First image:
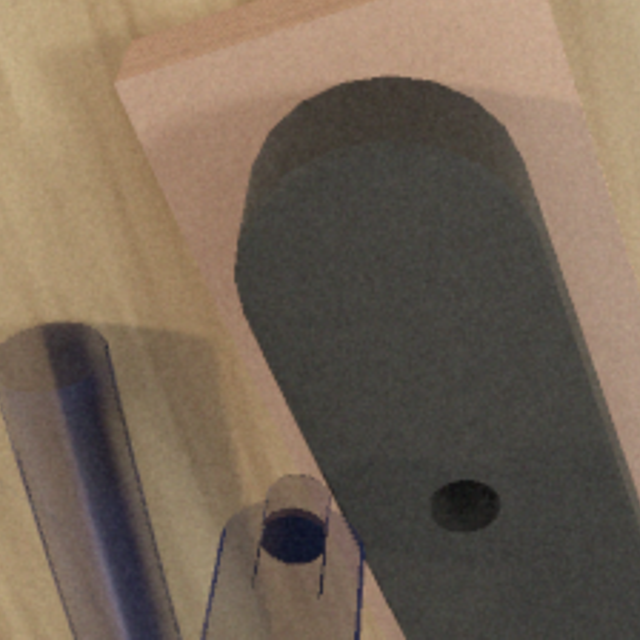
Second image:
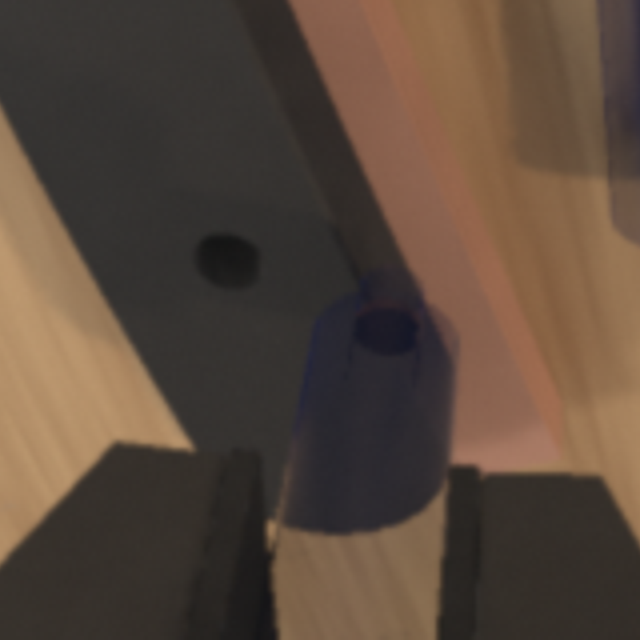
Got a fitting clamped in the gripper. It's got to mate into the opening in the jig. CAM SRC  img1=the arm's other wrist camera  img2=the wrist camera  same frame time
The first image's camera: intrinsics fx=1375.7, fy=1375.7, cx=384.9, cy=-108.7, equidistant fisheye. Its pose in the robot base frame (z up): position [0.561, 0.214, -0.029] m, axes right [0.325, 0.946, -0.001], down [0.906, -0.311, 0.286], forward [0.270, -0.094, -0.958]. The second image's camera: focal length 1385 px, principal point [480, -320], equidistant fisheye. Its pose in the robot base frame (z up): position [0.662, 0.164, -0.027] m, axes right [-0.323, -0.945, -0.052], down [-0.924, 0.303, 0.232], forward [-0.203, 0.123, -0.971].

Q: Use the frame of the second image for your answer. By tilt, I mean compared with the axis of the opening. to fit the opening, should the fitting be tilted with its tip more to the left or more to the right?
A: right
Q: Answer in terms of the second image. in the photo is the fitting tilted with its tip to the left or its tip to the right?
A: left
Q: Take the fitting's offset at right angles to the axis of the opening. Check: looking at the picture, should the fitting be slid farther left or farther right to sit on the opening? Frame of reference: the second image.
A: Farther left
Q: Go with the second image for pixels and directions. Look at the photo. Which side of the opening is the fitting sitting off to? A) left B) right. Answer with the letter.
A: B
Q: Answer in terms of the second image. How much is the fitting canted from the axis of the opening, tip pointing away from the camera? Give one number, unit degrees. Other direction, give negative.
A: -1
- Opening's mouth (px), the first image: [464, 506]
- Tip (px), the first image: [299, 497]
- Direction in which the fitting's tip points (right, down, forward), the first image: [0.03, -0.26, 0.97]
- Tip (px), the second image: [393, 288]
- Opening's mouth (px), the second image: [228, 262]
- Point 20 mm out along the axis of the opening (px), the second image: [149, 489]
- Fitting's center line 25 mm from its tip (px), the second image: [352, 609]
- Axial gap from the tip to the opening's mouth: 0 mm
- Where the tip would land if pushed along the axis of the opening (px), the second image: [393, 285]
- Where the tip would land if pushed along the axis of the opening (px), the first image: [299, 494]
